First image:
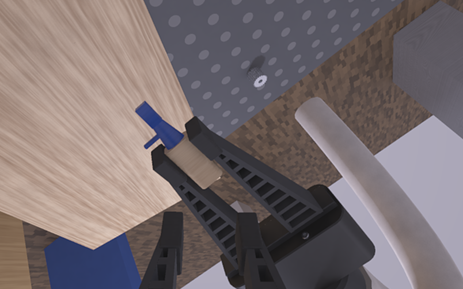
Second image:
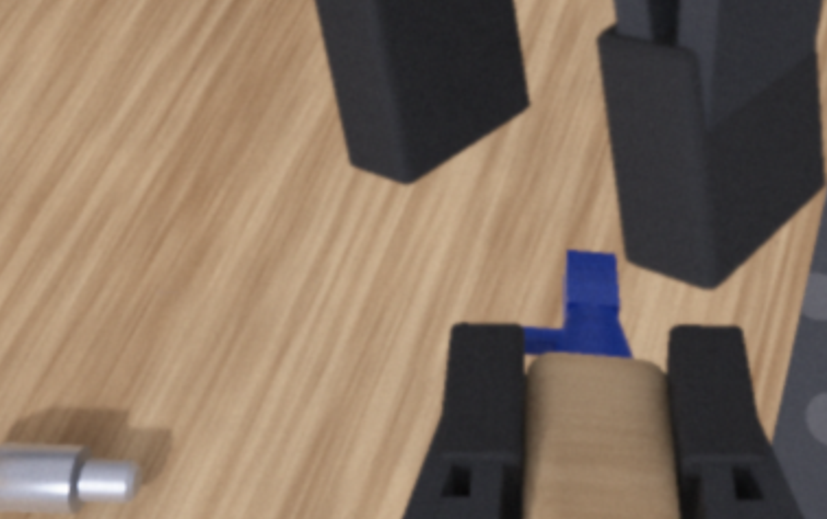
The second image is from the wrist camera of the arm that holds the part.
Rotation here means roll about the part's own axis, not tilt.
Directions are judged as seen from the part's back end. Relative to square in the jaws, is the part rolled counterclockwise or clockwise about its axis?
Clockwise
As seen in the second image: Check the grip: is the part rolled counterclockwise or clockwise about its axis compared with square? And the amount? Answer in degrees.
Clockwise, 4.9°
